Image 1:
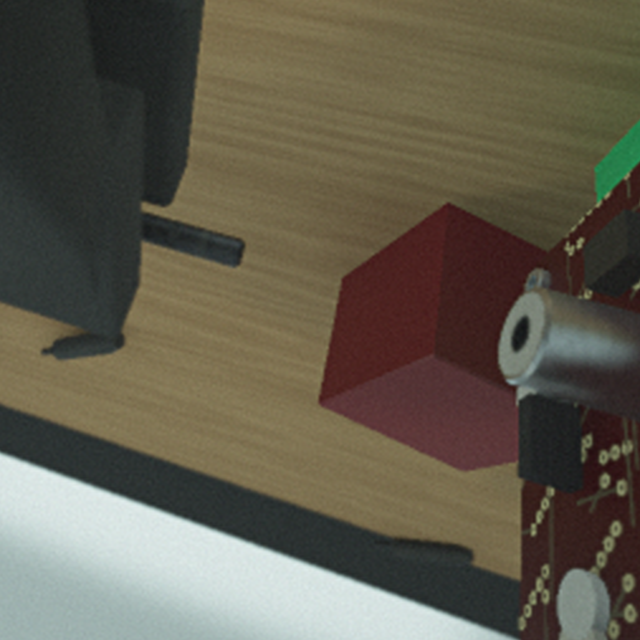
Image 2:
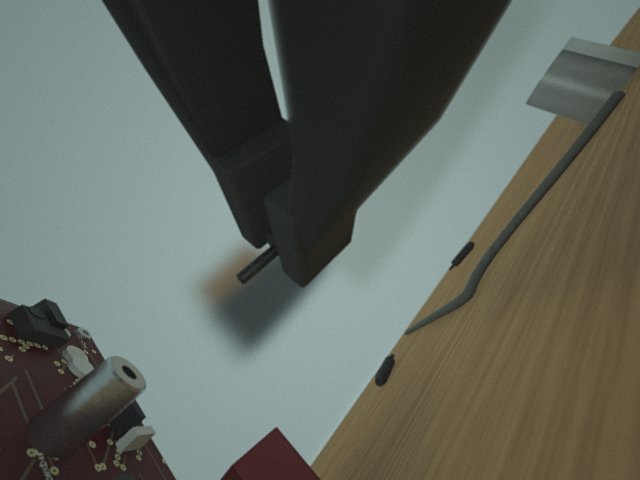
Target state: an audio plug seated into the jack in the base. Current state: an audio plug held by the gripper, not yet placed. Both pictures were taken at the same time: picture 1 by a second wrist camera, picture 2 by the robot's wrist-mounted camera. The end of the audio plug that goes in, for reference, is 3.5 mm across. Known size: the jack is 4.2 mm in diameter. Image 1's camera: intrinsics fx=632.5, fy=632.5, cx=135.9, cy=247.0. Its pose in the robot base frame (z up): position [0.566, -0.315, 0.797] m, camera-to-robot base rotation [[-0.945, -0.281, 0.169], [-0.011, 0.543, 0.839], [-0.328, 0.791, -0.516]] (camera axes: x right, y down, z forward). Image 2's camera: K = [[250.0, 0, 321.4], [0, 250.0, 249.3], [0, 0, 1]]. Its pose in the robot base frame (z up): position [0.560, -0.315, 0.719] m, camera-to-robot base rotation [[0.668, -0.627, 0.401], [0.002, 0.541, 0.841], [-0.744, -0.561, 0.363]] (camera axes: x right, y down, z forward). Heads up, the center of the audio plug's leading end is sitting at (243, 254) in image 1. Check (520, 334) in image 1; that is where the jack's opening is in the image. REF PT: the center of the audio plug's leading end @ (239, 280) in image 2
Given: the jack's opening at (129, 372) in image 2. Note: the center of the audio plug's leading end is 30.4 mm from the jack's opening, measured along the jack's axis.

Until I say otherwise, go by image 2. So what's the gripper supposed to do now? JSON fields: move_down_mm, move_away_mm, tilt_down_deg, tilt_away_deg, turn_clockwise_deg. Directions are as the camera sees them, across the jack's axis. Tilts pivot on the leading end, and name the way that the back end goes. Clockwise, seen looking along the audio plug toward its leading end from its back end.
{"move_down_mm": 0.0, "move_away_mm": 0.0, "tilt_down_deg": 0, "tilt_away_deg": 0, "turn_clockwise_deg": 0}
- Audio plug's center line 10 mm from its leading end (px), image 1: (160, 231)
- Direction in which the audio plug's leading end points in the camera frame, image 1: [0.94, 0.28, -0.18]
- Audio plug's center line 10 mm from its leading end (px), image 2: (267, 257)
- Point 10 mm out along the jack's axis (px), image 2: (170, 338)
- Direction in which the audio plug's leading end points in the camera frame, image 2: [-0.67, 0.62, -0.41]
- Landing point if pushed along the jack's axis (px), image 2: (129, 372)
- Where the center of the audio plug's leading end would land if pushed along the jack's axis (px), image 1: (521, 333)
